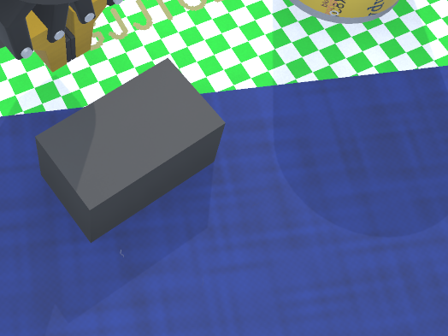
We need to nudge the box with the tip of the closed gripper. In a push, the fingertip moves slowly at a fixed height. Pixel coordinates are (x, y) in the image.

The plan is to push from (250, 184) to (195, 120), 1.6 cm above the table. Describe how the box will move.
It slides, and turns counterclockwise by about 30° (seen from above).
